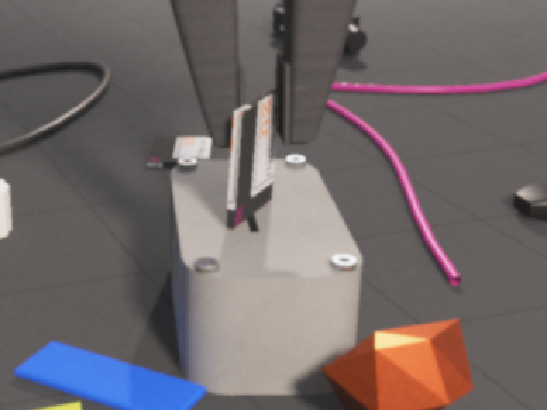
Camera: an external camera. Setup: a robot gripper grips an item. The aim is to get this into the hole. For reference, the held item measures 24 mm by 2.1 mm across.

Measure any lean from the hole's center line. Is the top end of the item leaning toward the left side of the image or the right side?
Right side

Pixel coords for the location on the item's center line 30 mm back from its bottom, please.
(257, 107)

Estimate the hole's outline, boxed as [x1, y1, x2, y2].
[239, 197, 259, 232]

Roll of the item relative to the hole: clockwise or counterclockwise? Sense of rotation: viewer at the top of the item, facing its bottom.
clockwise

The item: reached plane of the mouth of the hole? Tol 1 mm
yes

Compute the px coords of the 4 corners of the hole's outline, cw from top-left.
(239, 198), (248, 197), (259, 232), (250, 232)

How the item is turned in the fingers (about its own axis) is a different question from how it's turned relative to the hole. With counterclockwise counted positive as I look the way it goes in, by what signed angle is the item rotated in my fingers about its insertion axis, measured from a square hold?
-32°

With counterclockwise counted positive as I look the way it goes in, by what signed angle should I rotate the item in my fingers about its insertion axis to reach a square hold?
32°

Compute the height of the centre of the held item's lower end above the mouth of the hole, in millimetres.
0.2 mm

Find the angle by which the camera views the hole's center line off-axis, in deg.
68°

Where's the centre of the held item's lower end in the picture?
(249, 214)

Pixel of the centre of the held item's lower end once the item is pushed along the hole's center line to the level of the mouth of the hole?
(249, 214)

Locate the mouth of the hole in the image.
(249, 214)
